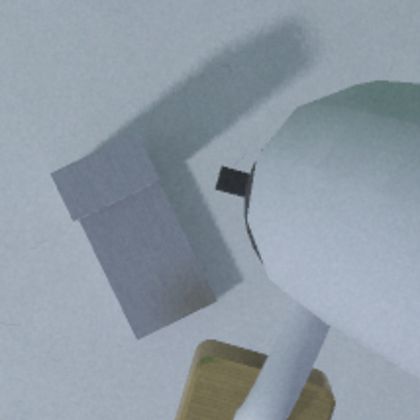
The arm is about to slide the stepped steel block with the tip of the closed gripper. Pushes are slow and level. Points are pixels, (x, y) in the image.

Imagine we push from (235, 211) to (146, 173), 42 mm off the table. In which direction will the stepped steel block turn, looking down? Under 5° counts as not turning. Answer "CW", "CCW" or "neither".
CCW
